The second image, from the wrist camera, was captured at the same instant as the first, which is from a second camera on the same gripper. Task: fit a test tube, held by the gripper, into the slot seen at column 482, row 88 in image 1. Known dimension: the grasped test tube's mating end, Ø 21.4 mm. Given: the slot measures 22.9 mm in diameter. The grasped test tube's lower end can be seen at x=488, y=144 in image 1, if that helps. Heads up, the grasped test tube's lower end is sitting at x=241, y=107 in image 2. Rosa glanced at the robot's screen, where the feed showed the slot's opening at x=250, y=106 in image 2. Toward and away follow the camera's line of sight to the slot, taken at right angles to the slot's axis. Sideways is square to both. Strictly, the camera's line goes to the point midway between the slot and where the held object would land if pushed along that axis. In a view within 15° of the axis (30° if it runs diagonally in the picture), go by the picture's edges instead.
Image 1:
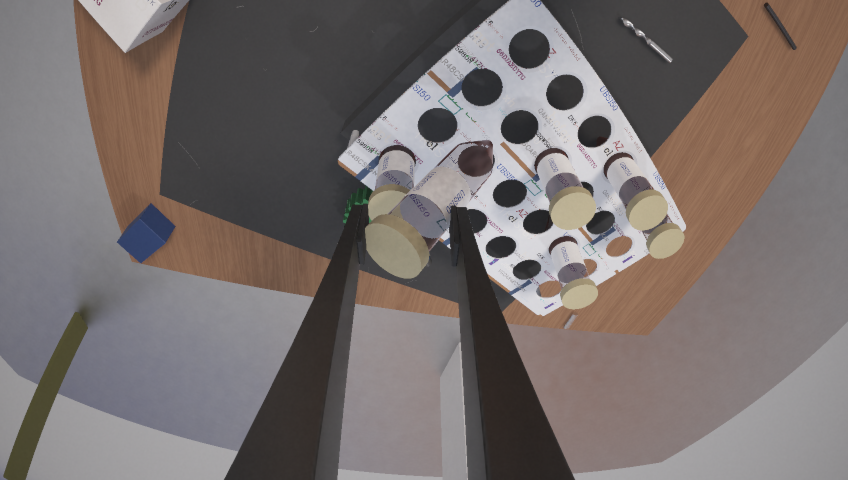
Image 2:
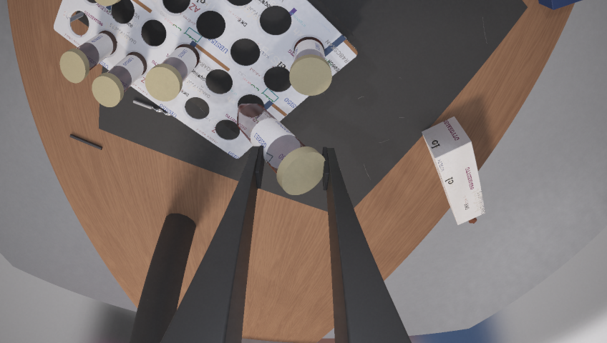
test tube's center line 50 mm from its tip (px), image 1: x=439, y=198
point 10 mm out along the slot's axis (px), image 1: x=484, y=95
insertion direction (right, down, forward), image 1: [0.00, -0.67, 0.74]
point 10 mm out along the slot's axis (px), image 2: x=248, y=113
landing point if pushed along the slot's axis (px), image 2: x=248, y=87
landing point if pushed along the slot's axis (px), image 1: x=480, y=117

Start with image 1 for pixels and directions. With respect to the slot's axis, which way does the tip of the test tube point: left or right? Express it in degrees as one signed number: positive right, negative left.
30.1

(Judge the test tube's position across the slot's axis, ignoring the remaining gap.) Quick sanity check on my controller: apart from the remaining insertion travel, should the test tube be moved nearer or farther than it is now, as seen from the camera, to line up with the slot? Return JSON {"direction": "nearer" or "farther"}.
{"direction": "nearer"}

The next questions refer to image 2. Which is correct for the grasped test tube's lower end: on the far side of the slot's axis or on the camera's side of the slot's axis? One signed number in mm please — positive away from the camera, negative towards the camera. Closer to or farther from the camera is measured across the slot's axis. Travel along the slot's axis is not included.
-16.8

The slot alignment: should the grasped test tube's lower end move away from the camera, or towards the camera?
away

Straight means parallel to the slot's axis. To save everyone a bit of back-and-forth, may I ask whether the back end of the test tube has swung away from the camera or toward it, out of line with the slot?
Toward

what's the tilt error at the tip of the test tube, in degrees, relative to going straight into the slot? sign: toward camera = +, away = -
-15.0°
